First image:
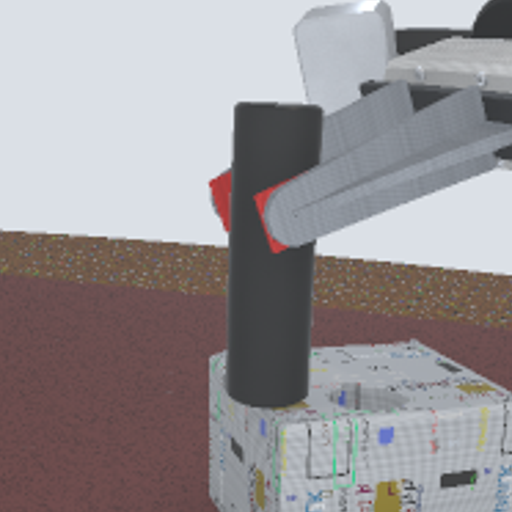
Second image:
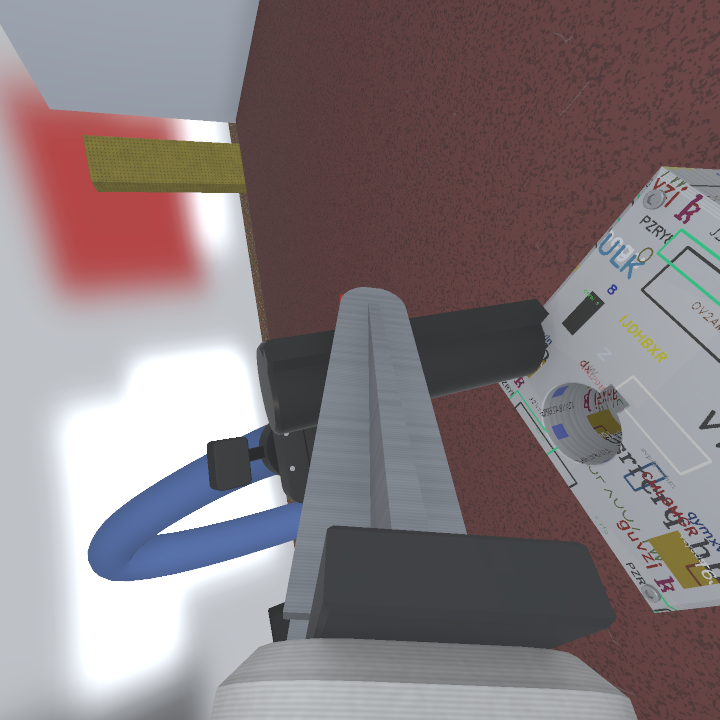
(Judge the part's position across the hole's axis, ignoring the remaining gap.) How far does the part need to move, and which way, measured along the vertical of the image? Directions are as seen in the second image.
32 mm toward the bottom

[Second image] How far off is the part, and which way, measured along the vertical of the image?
32 mm toward the top

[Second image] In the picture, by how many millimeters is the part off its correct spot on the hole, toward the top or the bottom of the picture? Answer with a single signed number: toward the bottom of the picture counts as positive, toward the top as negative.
-32 mm

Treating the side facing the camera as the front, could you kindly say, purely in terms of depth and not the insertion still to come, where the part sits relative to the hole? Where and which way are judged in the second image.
Behind it

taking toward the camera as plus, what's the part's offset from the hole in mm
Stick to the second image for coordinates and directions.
-10 mm

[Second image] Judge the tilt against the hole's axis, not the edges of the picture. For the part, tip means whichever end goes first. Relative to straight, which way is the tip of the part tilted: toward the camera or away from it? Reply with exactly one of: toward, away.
toward
